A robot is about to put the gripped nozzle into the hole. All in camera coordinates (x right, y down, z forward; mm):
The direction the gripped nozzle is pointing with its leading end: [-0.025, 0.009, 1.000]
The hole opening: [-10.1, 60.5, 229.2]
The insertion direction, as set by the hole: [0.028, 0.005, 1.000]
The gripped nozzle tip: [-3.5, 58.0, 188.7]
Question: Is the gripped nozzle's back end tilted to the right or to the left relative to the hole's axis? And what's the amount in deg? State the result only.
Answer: right, 3.1 degrees
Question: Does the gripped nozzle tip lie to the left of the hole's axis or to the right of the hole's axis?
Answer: right
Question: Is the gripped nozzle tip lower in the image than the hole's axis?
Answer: no
